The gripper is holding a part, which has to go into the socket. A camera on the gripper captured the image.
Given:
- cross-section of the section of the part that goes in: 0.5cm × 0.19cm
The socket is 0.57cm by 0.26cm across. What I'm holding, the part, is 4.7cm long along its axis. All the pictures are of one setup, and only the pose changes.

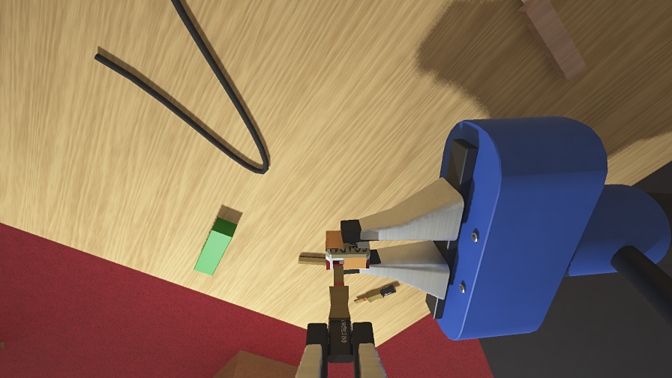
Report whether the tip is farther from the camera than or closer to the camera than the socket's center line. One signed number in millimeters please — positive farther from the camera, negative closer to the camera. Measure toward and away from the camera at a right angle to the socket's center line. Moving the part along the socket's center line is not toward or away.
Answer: 0.0
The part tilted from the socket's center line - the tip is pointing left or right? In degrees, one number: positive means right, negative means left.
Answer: 0
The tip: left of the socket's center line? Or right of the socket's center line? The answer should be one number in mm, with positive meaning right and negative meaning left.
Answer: 0.0

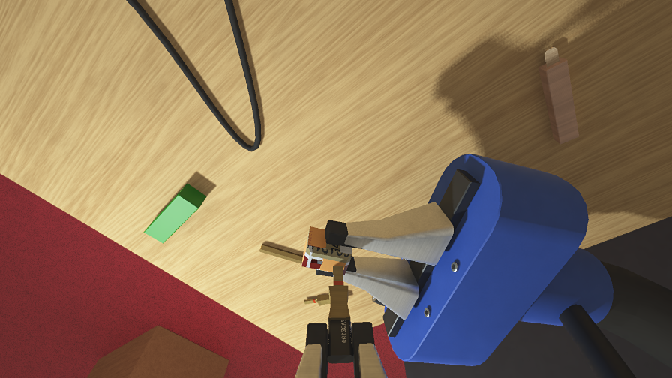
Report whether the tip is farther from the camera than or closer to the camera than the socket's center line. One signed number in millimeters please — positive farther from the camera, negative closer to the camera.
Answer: 3.4
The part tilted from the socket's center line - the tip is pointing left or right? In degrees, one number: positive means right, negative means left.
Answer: 0
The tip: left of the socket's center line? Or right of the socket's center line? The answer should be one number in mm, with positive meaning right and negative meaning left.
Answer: 10.8

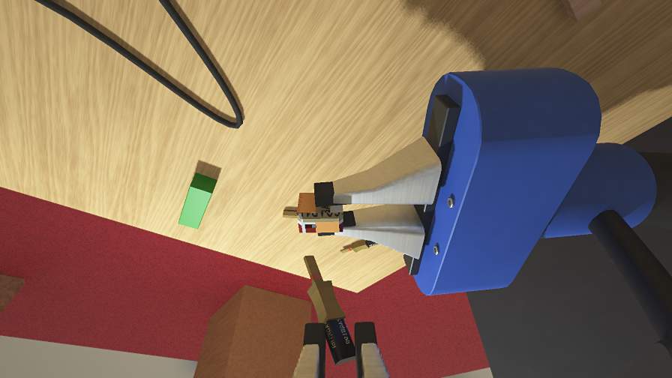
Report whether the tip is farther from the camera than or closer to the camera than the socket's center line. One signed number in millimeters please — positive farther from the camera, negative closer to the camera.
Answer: 5.3
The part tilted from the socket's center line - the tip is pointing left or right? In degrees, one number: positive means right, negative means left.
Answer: -21

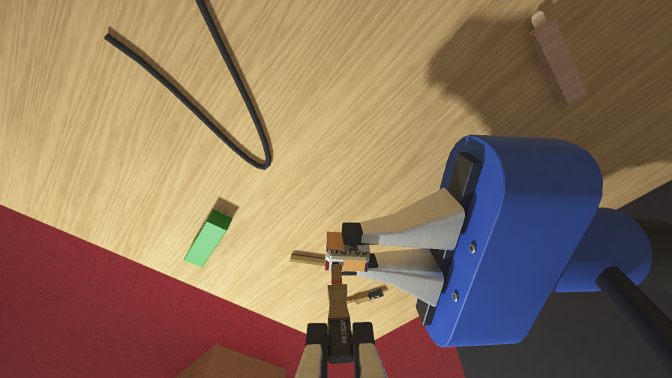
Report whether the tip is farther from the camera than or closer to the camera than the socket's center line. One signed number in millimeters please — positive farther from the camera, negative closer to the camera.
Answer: -3.6
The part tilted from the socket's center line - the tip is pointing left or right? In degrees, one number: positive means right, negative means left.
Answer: -2
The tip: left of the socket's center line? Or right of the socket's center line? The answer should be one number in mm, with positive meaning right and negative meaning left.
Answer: -1.0

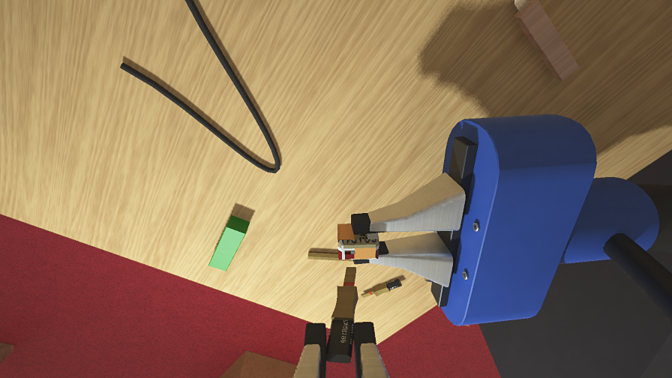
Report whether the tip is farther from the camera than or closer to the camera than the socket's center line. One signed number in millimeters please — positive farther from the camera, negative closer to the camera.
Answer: -3.4
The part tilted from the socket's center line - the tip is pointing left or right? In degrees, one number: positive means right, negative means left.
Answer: 9
